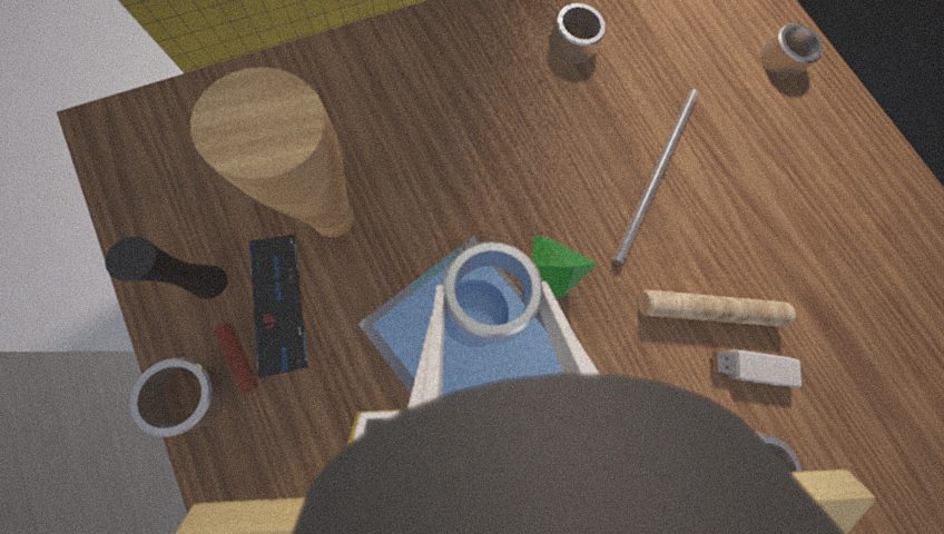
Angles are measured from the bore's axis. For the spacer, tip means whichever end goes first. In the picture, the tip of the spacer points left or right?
right

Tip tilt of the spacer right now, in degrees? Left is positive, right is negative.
-5°

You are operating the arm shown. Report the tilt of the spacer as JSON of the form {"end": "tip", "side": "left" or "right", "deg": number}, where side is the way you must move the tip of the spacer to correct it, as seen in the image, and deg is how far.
{"end": "tip", "side": "left", "deg": 5}

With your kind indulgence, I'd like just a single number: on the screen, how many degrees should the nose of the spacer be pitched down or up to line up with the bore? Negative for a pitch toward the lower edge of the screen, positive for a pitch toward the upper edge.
+7°
